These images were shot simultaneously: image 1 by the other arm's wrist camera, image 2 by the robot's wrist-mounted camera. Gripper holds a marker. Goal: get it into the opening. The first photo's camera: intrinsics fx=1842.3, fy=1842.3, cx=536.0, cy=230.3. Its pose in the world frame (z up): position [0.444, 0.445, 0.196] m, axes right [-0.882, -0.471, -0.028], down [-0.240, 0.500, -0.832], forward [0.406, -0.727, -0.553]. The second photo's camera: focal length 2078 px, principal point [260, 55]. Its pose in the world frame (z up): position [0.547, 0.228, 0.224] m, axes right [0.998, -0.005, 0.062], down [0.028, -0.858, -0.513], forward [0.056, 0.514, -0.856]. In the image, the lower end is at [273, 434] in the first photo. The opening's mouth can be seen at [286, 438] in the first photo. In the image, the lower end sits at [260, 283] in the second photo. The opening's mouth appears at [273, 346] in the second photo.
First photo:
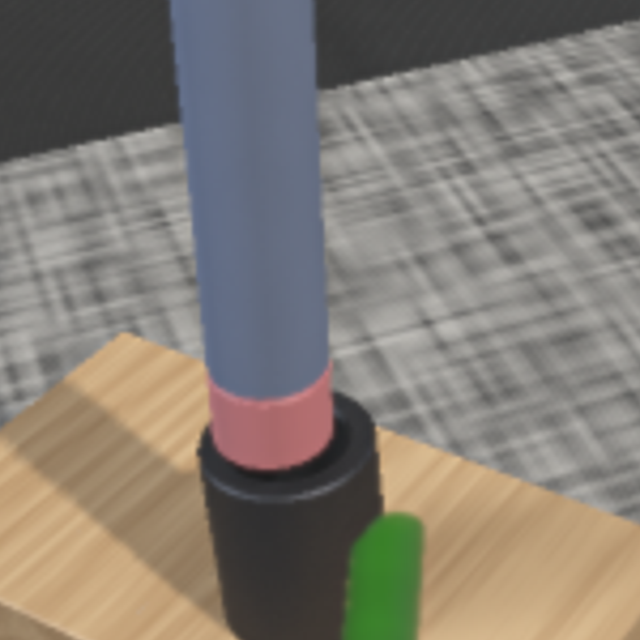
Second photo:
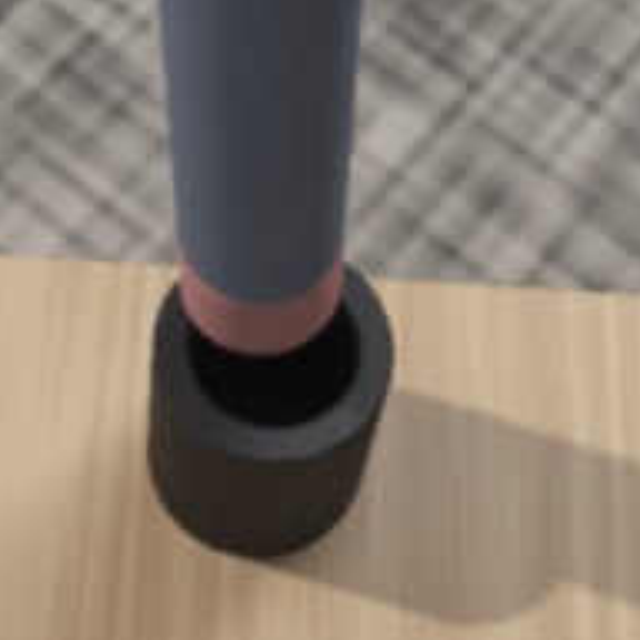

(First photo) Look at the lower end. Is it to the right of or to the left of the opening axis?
left

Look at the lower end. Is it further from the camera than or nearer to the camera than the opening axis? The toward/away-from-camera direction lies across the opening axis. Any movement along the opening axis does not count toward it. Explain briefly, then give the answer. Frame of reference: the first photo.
The first photo: lower end at [273, 434], opening at [286, 438]
The second photo: lower end at [260, 283], opening at [273, 346]
Let g be the gap along the axis, d the offset away from the first photo's camera, and s the offset to the right in the first photo
s ≈ -1.6 mm
In the first photo it looks 0.8 mm out along the axis: 0.77 g + 0.63 d = 0.8
In the second photo it looks 5.4 mm out along the axis: 0.4 g - 0.6 d - 0.69 s = 5.4
Solving: g = 4.5 mm, d = -4.2 mm
Final answer: nearer

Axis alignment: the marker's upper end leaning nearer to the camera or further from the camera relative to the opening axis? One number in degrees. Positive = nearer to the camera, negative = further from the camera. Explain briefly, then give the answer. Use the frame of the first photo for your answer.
If it were straight, the marker would be seen about 51° from end-on
It's seen about 49° from end-on
Its upper end leans 51 - 49 = 2° nearer to the camera, so its lower end points further from the camera
Final answer: 2

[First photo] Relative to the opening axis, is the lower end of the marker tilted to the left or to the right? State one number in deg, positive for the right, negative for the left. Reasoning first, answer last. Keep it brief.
Lower end at [273, 434]
50 mm back along its center line: [247, 82]
If it were straight, that would be at [223, 76]
The difference has a component of 23.0 px to the right
At about 9.41 px/mm, that's 23.0 / 9.41 = 2.4 mm
Its upper end leans asin(2.4 / 50) = 3° that way, so its lower end points to the left
Final answer: -3

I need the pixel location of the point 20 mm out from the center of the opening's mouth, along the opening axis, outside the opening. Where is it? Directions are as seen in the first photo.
[269, 310]

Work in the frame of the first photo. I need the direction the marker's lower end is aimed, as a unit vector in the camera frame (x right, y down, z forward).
[-0.03, 0.82, 0.58]

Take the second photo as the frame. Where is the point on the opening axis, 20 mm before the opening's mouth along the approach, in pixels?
[290, 252]

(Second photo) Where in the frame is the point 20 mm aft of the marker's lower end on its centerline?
[260, 182]

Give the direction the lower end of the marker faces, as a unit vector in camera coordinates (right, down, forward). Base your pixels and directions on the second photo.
[0.00, 0.51, 0.86]

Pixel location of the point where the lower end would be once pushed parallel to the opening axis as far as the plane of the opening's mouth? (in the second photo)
[257, 303]

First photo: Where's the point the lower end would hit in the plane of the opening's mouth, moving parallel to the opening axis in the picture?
[277, 462]
